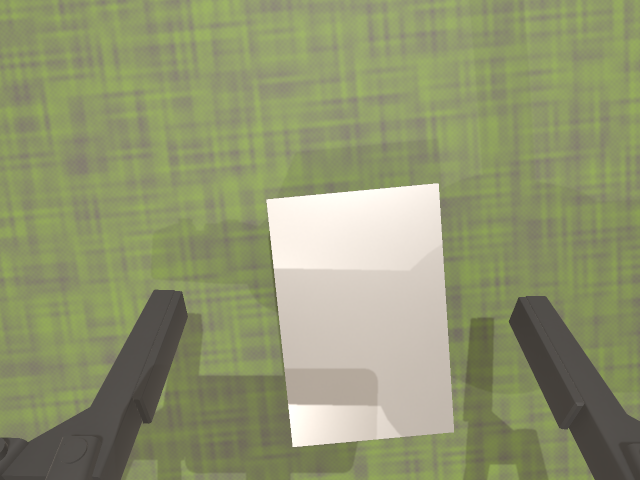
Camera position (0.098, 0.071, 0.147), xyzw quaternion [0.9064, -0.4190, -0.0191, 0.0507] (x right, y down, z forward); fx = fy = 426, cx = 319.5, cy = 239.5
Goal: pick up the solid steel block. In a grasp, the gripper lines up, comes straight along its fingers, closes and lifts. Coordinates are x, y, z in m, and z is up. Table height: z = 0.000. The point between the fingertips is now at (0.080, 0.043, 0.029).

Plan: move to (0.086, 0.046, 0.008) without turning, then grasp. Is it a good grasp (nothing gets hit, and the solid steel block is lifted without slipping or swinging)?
Yes

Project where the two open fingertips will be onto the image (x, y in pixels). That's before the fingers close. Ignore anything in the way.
(211, 267) and (491, 272)

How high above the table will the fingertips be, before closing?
0.008 m
